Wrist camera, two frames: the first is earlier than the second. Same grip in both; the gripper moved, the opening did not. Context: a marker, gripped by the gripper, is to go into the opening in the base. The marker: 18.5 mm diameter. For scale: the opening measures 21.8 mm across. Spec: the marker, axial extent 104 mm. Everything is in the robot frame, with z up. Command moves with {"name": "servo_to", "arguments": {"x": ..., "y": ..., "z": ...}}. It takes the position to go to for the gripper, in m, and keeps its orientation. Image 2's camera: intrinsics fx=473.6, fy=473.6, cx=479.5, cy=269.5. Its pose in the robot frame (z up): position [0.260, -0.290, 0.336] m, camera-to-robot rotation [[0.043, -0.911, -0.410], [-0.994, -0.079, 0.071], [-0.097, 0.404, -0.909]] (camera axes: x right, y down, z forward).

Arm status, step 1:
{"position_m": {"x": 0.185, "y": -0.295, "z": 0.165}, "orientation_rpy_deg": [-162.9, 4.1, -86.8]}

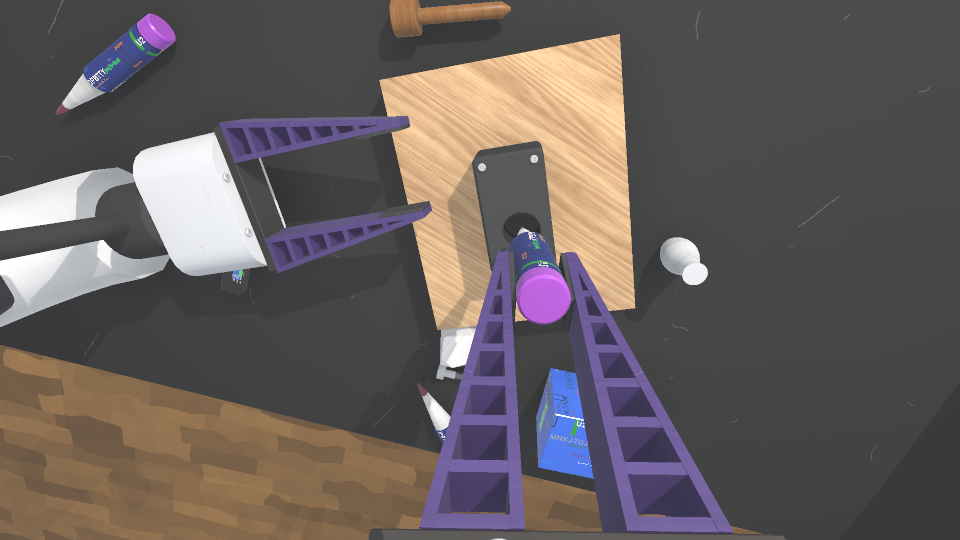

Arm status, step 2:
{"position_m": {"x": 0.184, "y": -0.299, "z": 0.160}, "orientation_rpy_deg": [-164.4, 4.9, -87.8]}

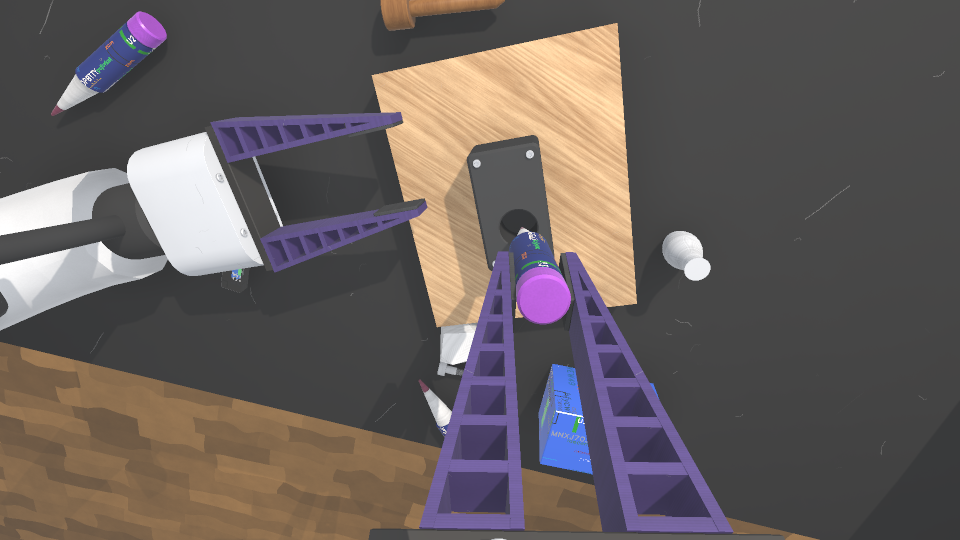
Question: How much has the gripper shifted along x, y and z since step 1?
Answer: {"x": -0.001, "y": -0.004, "z": -0.005}
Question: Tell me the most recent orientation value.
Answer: [-164.4, 4.9, -87.8]
